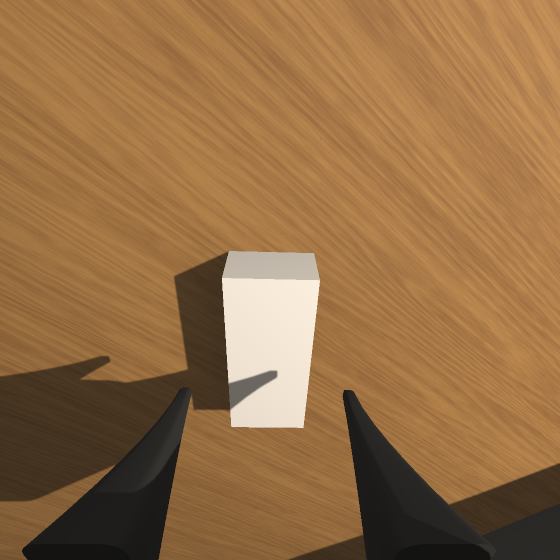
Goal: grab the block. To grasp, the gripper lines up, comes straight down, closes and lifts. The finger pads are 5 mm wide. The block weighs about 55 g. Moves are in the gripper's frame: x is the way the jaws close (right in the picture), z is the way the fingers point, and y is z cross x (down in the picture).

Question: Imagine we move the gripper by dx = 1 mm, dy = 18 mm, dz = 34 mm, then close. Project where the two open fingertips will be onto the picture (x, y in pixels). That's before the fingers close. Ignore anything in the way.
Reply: (211, 358) and (326, 360)

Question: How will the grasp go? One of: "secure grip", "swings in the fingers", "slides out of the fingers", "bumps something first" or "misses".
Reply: secure grip
